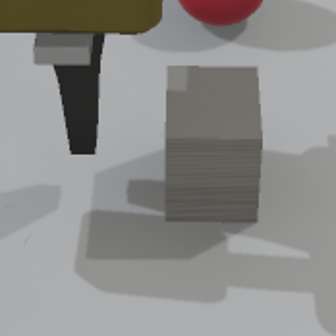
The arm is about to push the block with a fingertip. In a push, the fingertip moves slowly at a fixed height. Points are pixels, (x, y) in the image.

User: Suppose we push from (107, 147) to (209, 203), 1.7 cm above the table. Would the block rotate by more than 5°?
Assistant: Yes
